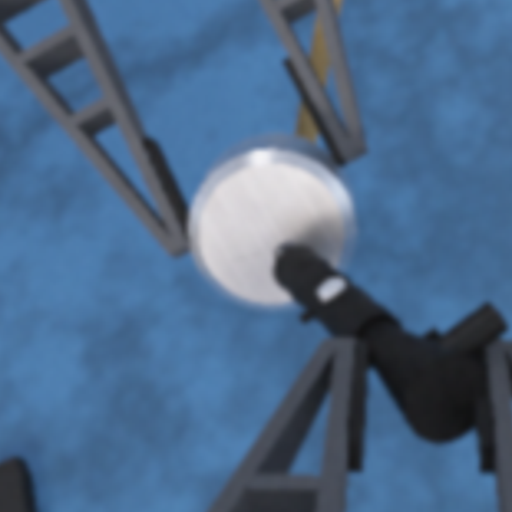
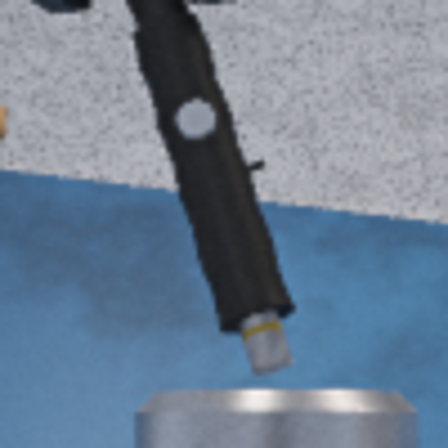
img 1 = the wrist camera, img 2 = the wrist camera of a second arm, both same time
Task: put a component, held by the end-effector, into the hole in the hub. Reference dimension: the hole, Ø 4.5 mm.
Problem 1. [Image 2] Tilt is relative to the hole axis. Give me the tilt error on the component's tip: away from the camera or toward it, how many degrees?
Toward the camera, 11°
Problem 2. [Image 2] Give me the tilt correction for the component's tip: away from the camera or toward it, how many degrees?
Away from the camera, 11°
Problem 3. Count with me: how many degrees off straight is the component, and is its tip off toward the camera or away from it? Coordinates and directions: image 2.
11 degrees, toward the camera.
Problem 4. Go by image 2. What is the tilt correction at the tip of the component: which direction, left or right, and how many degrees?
Left, 17°
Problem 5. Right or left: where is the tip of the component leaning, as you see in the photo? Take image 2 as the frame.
right
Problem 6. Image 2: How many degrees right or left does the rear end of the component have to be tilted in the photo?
17° right.
